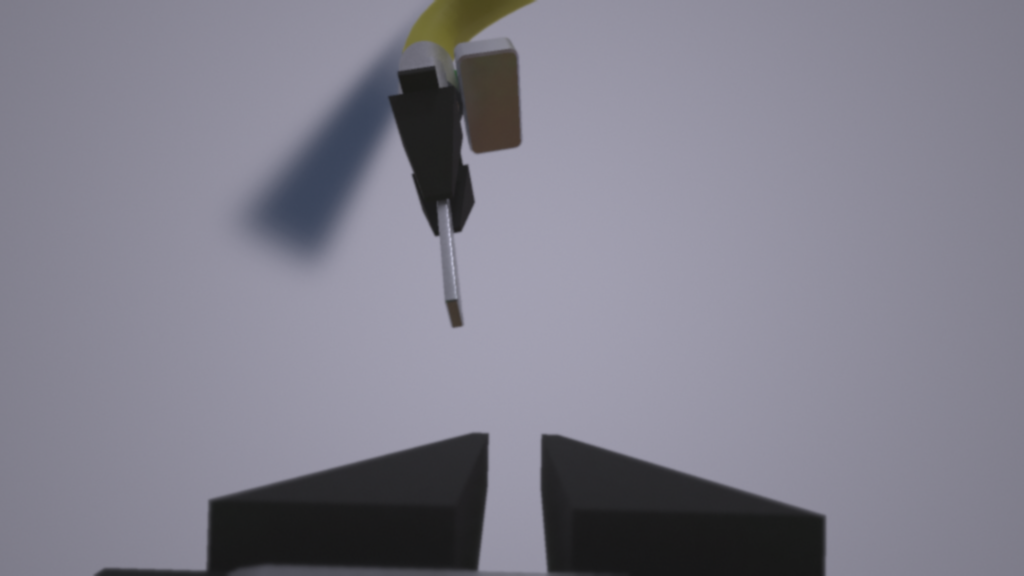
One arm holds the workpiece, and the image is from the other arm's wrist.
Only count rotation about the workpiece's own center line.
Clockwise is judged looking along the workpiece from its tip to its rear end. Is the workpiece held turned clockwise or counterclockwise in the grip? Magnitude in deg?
clockwise, 2°
